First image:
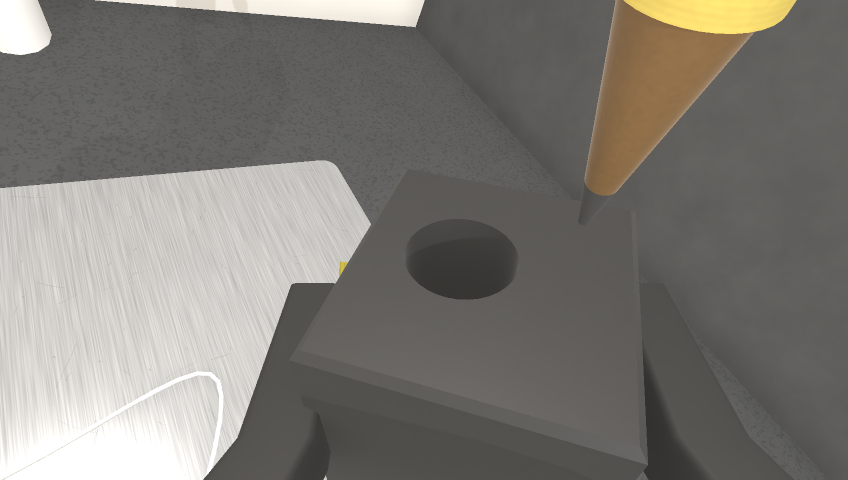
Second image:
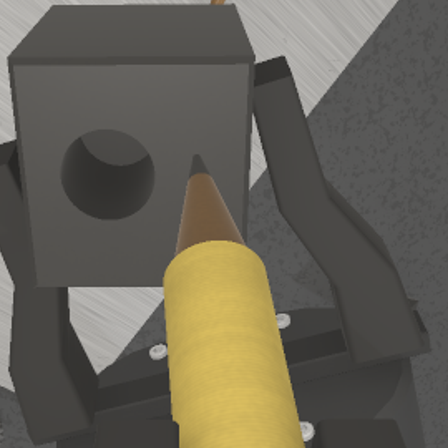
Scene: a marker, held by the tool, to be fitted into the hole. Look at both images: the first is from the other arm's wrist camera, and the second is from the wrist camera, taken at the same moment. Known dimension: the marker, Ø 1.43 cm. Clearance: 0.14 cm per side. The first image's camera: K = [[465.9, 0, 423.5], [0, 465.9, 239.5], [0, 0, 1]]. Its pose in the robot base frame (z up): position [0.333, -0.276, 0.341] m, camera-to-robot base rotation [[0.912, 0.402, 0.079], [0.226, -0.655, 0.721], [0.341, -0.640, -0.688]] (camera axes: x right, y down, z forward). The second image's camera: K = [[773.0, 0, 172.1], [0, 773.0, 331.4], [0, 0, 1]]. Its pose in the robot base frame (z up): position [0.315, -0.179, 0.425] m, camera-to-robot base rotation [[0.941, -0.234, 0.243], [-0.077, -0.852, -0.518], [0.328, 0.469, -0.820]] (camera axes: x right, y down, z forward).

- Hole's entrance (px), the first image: (461, 255)
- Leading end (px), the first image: (583, 221)
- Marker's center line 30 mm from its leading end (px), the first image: (681, 15)
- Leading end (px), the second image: (196, 157)
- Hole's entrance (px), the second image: (107, 176)
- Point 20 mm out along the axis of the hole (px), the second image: (97, 220)
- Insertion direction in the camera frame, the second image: [0.01, -0.52, 0.85]
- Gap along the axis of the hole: 6.4 mm
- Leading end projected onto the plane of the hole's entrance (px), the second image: (196, 145)
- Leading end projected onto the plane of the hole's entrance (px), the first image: (572, 254)
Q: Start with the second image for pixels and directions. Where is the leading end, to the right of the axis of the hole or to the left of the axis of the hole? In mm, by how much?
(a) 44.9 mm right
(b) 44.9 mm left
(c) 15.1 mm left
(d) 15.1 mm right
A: d
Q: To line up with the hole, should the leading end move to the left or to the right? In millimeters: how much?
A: Left, 15.1 mm
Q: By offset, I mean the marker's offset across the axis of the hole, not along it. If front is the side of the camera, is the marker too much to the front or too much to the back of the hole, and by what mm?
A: Too much to the front, 7.1 mm.
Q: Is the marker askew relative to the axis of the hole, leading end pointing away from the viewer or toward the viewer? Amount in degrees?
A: Toward, 12°
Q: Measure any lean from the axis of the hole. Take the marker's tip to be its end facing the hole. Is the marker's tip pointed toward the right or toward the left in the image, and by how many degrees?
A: Toward the left, 5°
